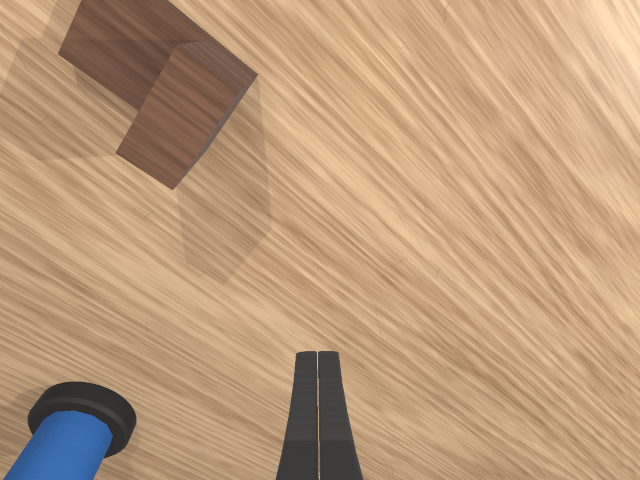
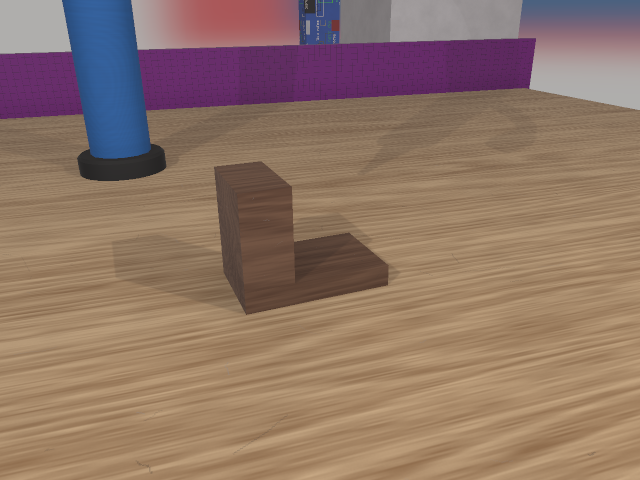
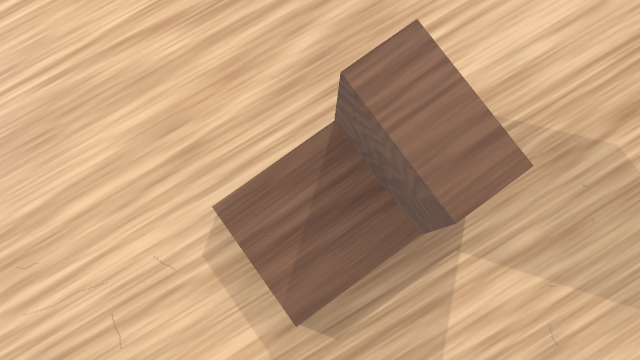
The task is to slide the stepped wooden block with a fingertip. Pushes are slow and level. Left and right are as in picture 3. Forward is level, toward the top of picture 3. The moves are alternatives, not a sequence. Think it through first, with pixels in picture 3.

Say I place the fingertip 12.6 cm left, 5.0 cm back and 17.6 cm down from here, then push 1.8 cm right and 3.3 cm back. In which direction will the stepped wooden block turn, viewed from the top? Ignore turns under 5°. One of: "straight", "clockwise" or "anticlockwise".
Center of mass: (385, 167)
Path: (207, 152) to (249, 232)
Looking along the push, its line passes 5.8 cm right of the center of mass.
Pushing on the right turns it counterclockwise.
Answer: anticlockwise

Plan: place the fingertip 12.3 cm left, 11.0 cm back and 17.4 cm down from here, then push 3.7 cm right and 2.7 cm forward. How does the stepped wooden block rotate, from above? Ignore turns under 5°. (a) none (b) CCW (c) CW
Center of mass: (385, 167)
Path: (210, 297) to (304, 229)
The line of the push goes through the center of mass.
That leaves almost no lever to turn it.
Answer: a
